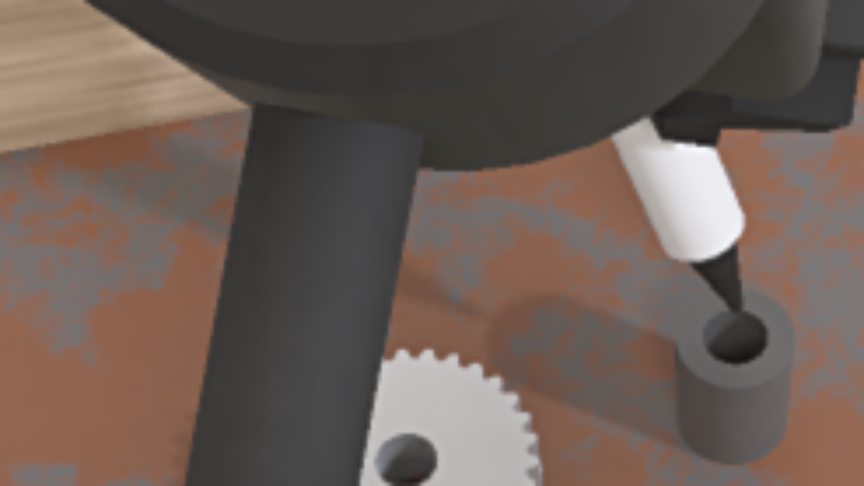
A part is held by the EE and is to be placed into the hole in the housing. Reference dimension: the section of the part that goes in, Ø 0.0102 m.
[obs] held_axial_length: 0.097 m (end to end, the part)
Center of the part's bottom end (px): (737, 308)
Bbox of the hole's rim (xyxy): [702, 309, 768, 364]
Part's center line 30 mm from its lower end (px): (677, 173)
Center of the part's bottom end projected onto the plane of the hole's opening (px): (736, 336)
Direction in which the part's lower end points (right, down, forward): [0.31, 0.64, 0.70]
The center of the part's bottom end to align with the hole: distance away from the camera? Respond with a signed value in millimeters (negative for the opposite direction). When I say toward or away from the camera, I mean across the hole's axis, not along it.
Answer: 0
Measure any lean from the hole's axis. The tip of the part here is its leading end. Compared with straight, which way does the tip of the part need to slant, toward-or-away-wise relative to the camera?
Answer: Away from the camera
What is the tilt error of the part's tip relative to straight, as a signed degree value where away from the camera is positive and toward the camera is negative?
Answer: -13°
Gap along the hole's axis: 9 mm
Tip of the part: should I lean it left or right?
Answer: Left.
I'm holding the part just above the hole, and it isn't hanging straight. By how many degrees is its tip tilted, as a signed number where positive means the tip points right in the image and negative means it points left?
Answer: 20°
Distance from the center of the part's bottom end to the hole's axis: 0 mm
